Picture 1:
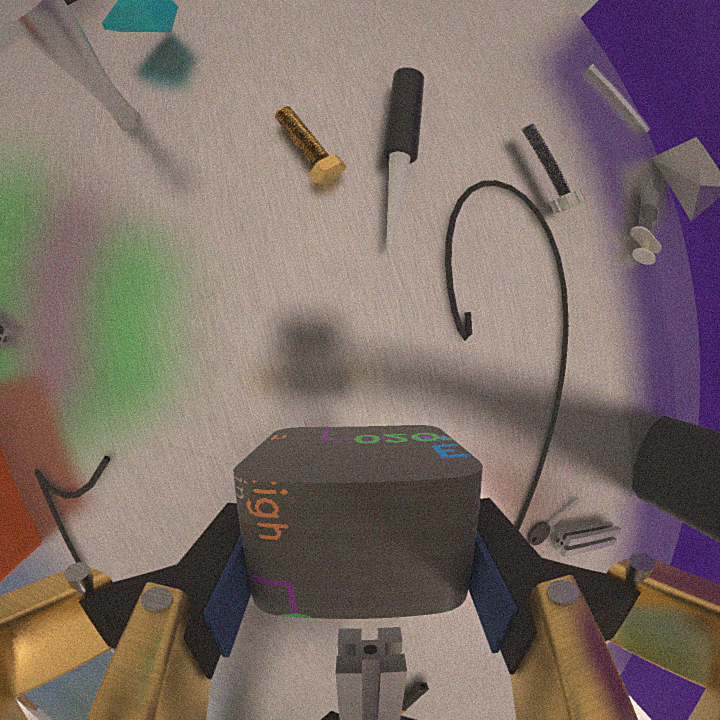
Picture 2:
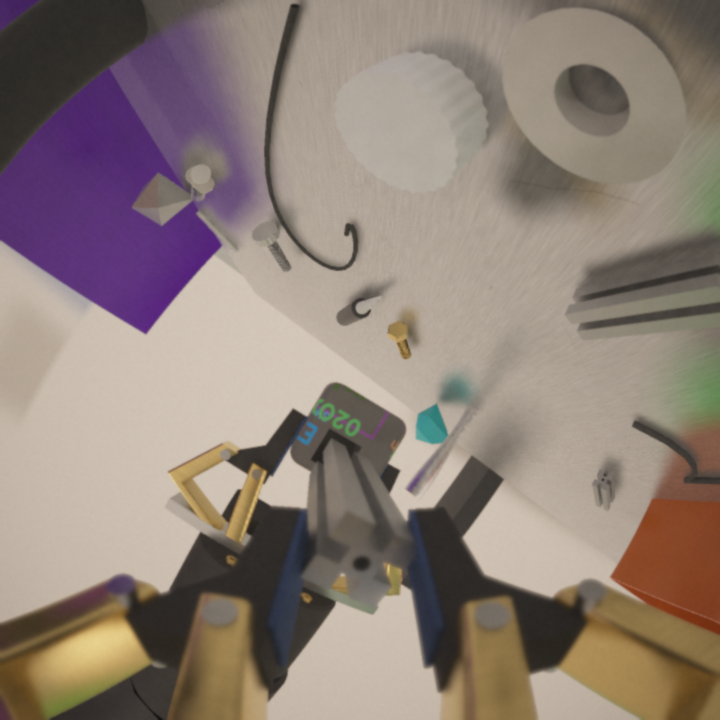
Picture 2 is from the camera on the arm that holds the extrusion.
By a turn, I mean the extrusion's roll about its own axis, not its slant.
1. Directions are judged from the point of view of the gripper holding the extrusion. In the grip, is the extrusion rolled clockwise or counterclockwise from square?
clockwise

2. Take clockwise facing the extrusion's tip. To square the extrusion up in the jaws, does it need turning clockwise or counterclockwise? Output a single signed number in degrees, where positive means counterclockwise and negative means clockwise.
-31

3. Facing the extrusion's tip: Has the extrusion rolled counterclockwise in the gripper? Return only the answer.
yes

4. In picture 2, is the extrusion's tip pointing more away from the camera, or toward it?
away

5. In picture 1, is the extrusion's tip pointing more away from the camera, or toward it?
toward

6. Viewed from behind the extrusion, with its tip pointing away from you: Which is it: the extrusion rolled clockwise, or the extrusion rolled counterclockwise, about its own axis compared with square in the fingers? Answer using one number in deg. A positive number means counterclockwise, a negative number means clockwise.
-31
